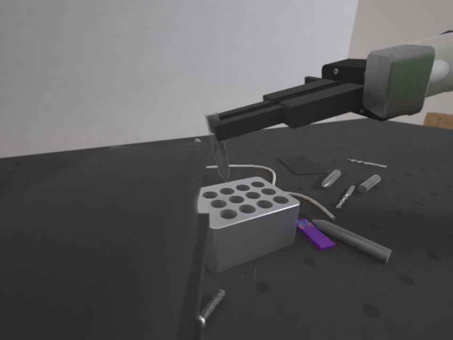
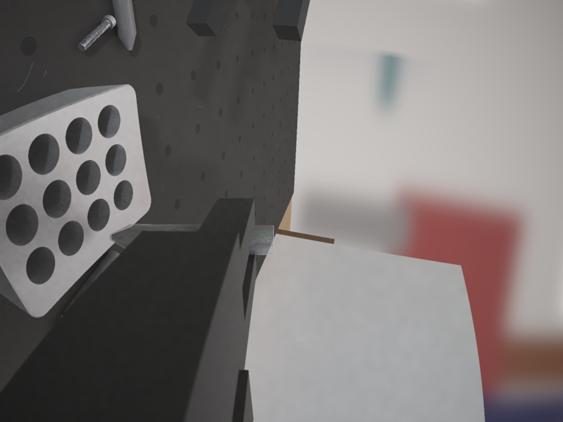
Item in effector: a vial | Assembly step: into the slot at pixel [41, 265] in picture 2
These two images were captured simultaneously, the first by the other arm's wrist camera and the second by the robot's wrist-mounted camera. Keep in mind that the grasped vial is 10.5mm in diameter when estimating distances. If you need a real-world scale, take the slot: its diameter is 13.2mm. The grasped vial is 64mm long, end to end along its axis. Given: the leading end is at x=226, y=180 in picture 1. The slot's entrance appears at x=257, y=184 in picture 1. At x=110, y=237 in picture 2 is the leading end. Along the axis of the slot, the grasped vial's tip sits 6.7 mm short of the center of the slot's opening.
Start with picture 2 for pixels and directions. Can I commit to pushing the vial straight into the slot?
No. Tilt the vial's tail end 13° down in the image and 8° toward the camera, pivoting on its leading end. Move the vial 19 mm down in the image and 25 mm toward the camera. Then push it straight in.
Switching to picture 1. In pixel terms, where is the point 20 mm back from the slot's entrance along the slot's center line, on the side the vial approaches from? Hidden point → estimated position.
x=259, y=164
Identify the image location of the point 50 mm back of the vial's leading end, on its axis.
x=214, y=128
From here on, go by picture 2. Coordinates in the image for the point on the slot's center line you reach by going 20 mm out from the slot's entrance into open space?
x=77, y=283
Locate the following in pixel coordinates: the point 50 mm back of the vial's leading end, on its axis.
x=234, y=239
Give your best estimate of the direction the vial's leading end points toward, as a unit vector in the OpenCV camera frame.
[-1.00, 0.00, 0.00]
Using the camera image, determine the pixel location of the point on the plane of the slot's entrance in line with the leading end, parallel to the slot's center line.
x=99, y=233
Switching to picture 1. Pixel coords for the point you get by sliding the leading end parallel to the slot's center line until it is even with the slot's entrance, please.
x=226, y=187
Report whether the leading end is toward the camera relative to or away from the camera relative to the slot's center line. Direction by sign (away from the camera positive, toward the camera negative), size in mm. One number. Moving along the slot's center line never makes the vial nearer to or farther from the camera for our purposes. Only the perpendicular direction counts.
-10
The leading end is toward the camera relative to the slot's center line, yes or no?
Yes
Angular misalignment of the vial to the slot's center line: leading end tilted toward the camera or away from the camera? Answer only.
Away
